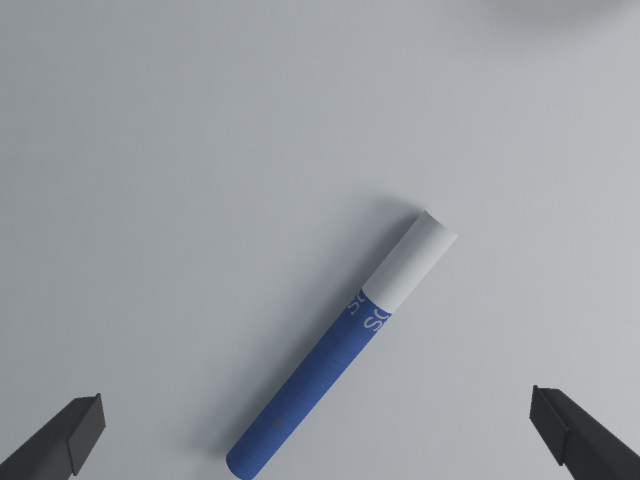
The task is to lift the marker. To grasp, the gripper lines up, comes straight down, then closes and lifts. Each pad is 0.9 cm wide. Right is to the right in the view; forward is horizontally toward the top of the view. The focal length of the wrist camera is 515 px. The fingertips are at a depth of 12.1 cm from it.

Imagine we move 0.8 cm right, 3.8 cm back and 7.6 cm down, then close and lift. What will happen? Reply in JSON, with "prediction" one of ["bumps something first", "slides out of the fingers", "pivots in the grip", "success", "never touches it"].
{"prediction": "never touches it"}

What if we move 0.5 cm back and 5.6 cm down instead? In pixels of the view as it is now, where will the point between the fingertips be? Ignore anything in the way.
[316, 319]

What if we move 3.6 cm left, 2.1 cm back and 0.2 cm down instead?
[173, 474]
